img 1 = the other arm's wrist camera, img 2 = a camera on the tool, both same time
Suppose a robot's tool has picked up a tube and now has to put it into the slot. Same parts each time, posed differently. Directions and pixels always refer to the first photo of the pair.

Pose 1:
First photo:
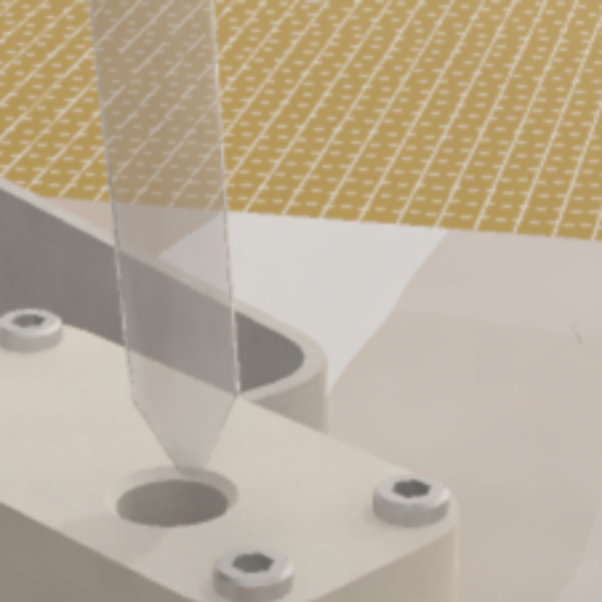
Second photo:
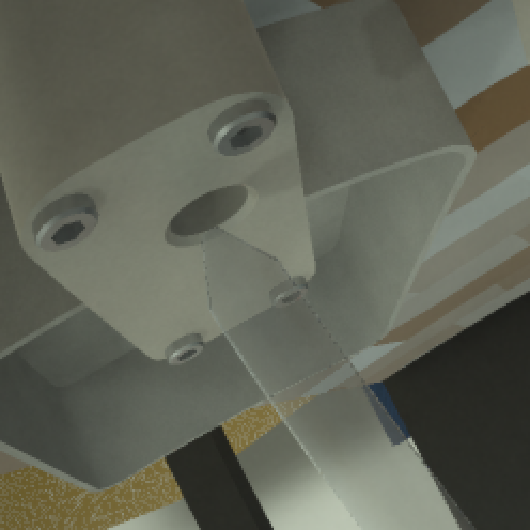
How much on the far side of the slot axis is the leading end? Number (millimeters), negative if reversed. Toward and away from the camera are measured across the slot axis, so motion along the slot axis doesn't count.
-1
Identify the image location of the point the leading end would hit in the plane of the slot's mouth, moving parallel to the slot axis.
(192, 498)

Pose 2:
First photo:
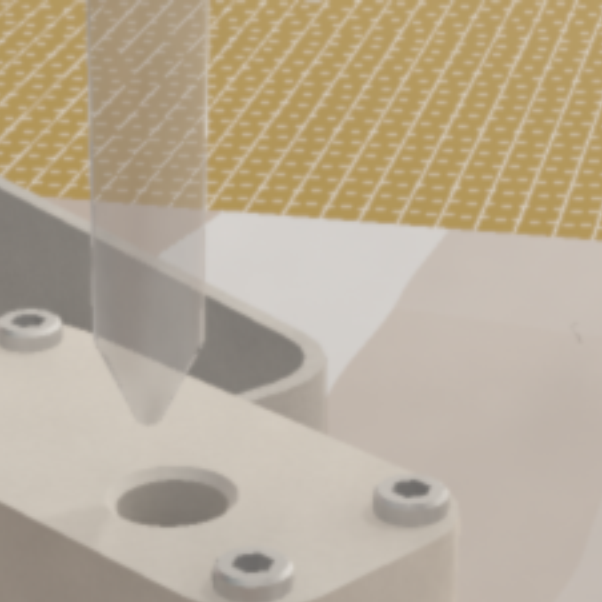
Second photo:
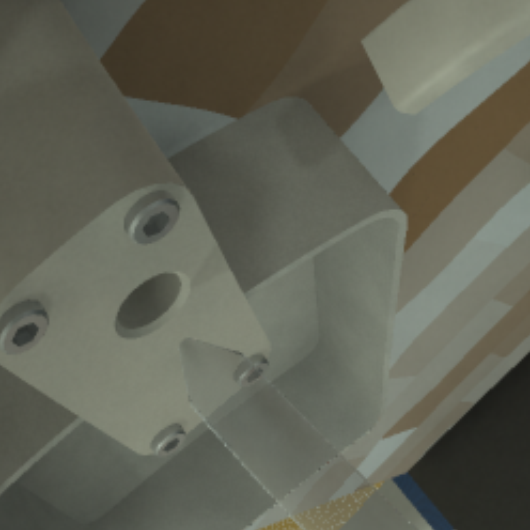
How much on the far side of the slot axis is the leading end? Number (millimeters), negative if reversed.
1
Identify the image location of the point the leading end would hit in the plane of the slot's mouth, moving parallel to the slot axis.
(152, 491)

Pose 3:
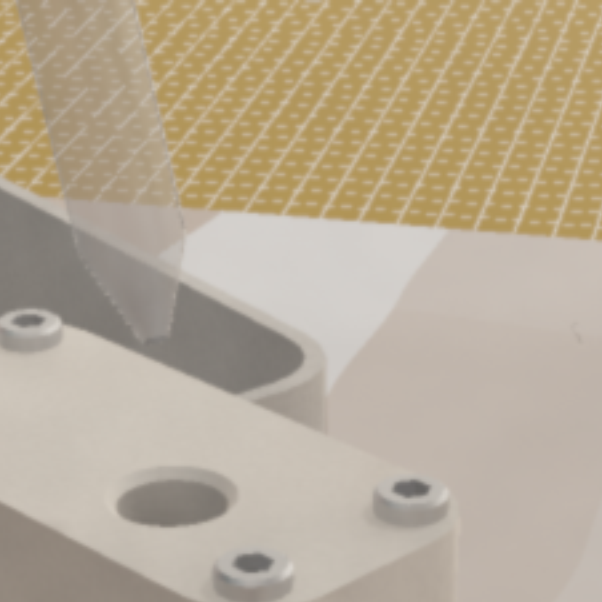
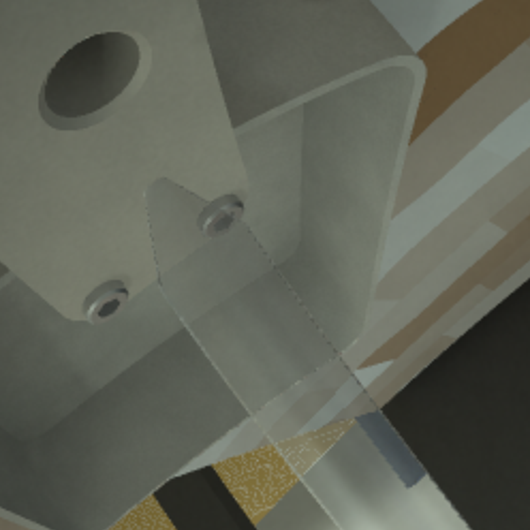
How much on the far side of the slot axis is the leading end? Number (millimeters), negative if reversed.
1
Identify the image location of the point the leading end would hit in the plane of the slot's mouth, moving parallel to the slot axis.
(161, 489)

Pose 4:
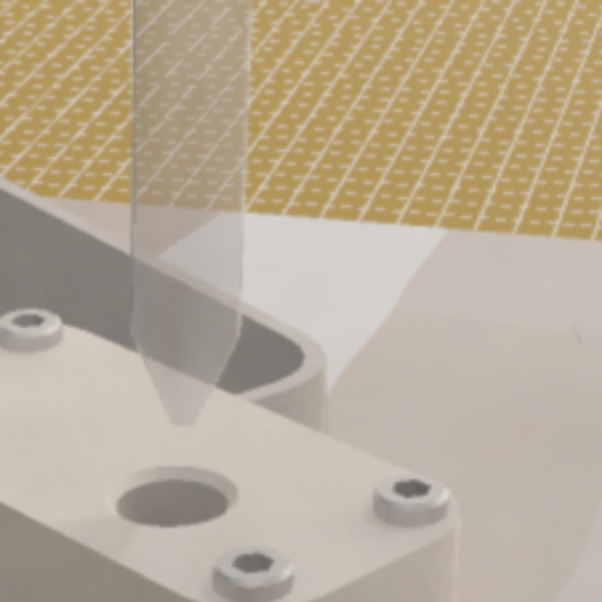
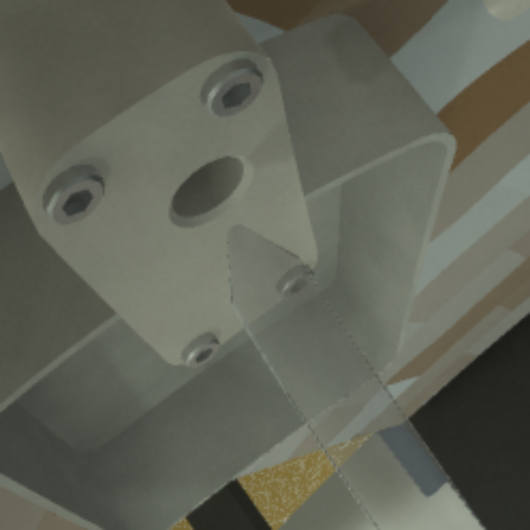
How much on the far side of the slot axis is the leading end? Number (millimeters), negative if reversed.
-1
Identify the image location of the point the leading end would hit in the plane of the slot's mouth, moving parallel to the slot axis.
(186, 499)

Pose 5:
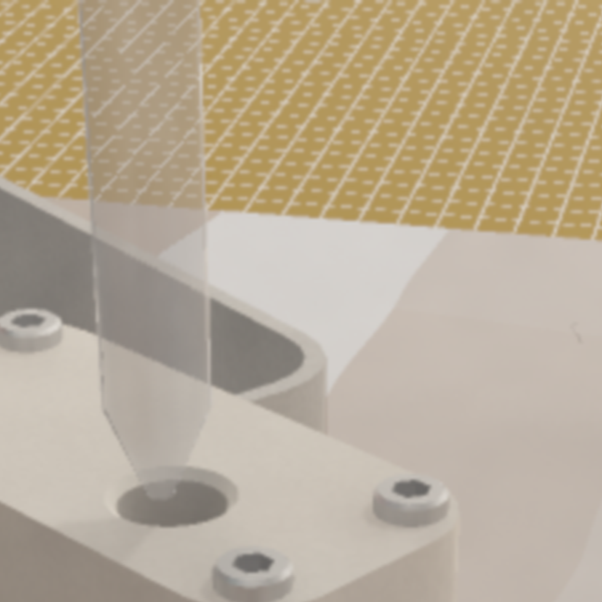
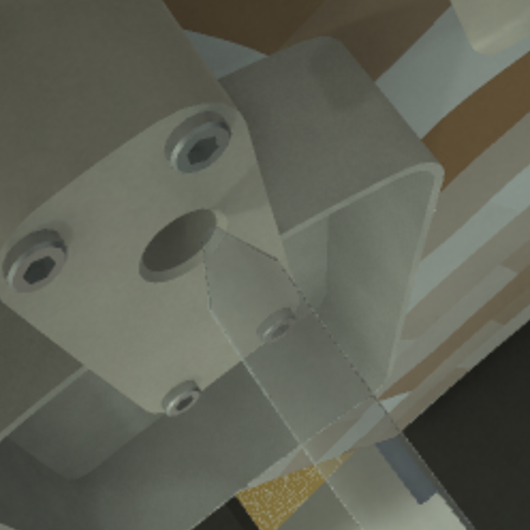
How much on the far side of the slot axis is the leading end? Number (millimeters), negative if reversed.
-4
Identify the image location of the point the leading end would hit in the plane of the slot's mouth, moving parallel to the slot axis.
(161, 515)
